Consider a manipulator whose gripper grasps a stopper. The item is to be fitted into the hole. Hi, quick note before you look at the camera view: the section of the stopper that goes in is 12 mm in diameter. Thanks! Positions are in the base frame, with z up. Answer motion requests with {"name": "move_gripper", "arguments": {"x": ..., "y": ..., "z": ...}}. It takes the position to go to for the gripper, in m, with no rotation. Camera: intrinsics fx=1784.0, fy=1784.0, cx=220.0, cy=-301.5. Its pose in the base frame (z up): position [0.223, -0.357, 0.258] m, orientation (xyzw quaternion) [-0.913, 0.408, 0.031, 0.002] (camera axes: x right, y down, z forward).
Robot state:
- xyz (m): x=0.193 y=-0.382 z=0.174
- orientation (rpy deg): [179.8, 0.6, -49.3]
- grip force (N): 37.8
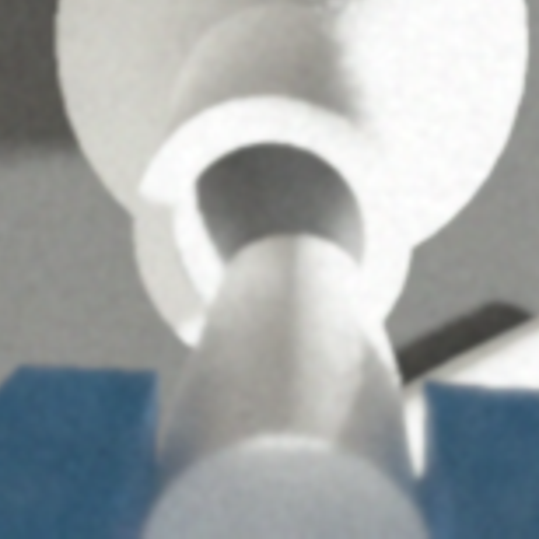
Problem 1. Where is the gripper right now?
x=0.193 y=-0.382 z=0.174
